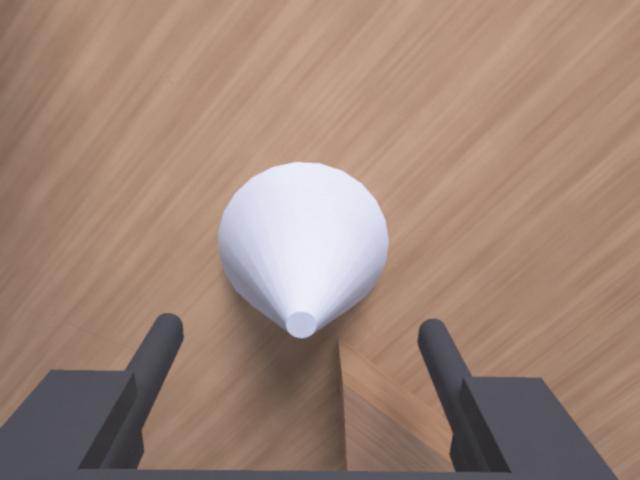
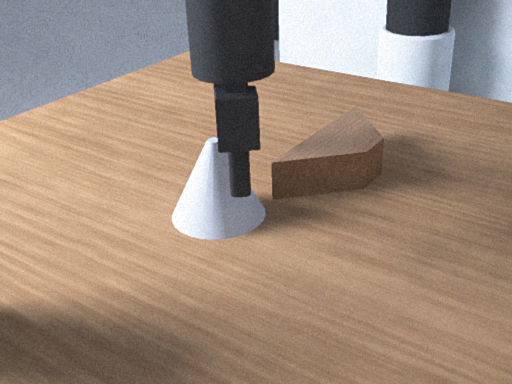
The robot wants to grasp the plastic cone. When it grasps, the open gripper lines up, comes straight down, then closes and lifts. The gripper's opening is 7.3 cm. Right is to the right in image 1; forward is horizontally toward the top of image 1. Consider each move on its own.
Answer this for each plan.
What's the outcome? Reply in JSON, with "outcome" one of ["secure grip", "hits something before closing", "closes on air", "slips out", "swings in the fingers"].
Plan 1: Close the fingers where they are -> {"outcome": "slips out"}
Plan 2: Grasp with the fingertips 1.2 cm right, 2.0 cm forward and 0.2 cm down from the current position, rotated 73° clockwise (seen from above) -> {"outcome": "slips out"}
